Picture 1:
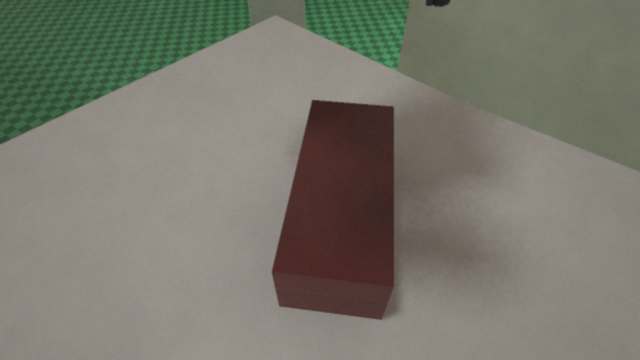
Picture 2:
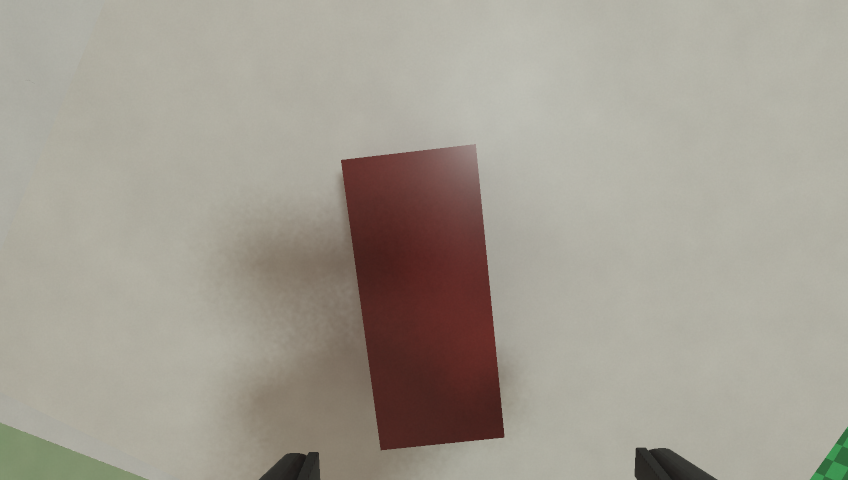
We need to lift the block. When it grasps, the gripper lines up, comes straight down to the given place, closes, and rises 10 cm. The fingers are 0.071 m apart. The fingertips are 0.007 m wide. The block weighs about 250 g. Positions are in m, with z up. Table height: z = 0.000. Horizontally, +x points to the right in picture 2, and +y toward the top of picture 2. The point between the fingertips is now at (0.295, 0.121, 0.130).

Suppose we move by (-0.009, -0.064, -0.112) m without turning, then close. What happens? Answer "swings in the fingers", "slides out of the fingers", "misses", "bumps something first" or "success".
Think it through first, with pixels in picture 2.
Open fingertips: (358, 443) and (504, 441)
Their height above the table: 0.018 m
Way in: clear.
Between the pads: nothing. They close 0.007 m to the side of it.
Answer: misses
